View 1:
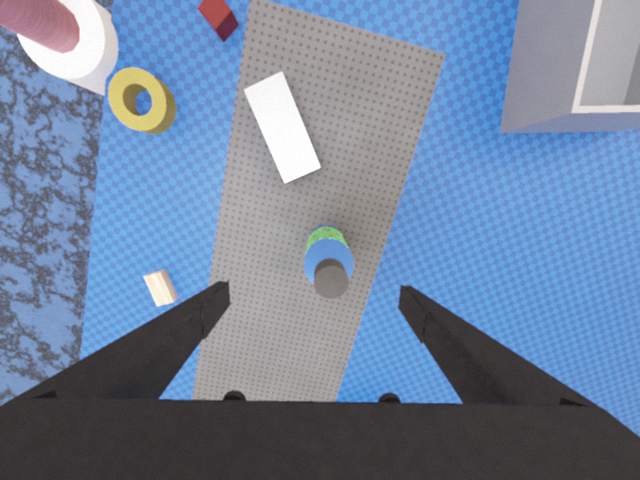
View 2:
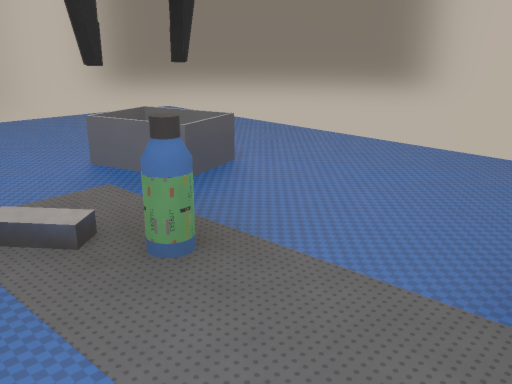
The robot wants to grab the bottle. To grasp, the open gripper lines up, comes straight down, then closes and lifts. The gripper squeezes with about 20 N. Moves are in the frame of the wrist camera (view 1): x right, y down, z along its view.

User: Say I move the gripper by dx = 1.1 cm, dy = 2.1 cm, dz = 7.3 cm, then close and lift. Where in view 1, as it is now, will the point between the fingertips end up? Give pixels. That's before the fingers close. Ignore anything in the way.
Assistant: [329, 298]

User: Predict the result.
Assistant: The fingers miss it, and close on air.
